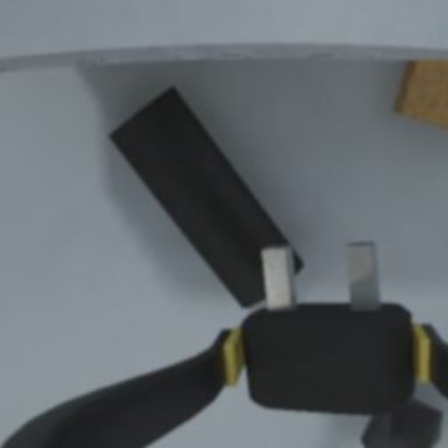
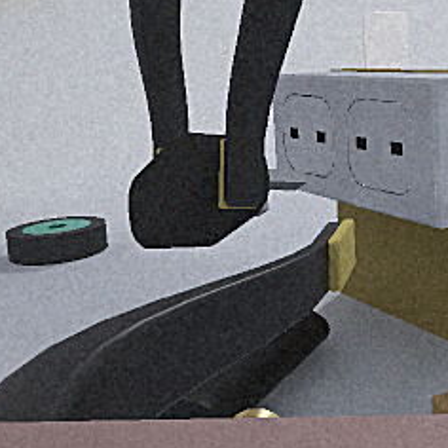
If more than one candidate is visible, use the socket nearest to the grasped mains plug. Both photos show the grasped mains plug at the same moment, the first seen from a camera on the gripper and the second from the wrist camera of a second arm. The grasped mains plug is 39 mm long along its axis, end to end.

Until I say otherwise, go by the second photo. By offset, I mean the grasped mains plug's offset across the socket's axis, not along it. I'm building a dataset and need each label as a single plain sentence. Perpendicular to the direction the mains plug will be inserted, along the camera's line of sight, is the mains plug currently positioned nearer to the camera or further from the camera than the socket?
It is positioned nearer to the camera.
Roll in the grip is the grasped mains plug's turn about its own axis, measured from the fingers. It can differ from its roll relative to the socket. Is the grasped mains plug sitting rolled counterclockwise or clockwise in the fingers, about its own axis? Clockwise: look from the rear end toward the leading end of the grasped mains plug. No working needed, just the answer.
counterclockwise
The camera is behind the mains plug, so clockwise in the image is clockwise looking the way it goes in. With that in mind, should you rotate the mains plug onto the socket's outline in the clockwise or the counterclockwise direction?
Rotate it in the clockwise direction.
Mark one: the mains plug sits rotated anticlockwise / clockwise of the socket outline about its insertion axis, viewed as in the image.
anticlockwise
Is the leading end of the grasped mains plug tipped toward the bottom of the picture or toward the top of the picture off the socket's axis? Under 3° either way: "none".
down
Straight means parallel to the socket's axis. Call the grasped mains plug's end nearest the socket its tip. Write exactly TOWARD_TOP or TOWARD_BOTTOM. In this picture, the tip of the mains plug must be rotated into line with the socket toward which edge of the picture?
TOWARD_TOP
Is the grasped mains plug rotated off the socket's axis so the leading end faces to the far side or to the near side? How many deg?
6.5° to the far side
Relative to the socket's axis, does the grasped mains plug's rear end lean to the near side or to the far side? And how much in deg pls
6.5° to the near side
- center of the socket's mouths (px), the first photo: (277, 55)
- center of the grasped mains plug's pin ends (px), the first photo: (317, 244)
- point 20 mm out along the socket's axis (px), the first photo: (276, 148)
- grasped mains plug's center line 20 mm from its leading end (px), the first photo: (324, 325)
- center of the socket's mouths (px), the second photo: (378, 145)
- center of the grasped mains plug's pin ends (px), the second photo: (282, 194)
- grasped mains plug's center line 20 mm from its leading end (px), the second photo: (222, 193)
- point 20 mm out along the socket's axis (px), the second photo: (330, 152)
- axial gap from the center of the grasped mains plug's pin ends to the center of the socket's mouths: 44.4 mm
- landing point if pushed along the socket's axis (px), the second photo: (396, 175)
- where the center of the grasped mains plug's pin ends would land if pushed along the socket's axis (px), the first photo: (319, 57)
